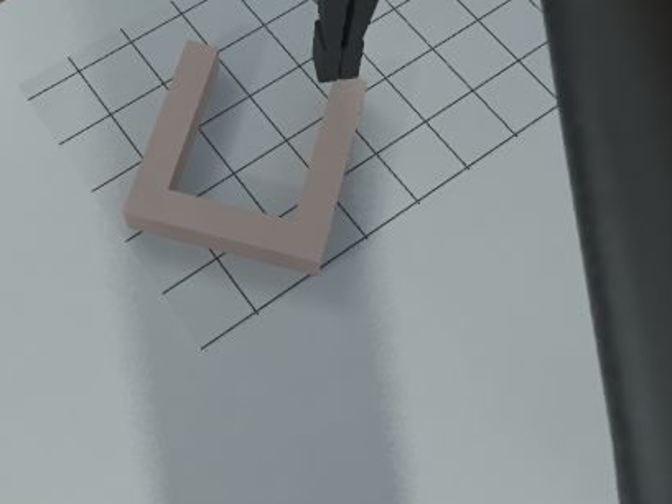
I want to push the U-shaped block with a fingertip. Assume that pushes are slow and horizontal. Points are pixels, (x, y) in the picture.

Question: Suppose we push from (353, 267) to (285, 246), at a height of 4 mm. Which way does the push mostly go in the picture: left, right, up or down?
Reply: left

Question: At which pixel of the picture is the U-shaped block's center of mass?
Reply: (244, 170)

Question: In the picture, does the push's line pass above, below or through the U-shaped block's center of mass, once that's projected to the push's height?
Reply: Below it

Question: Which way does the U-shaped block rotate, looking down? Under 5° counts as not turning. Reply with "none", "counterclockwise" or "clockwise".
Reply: clockwise
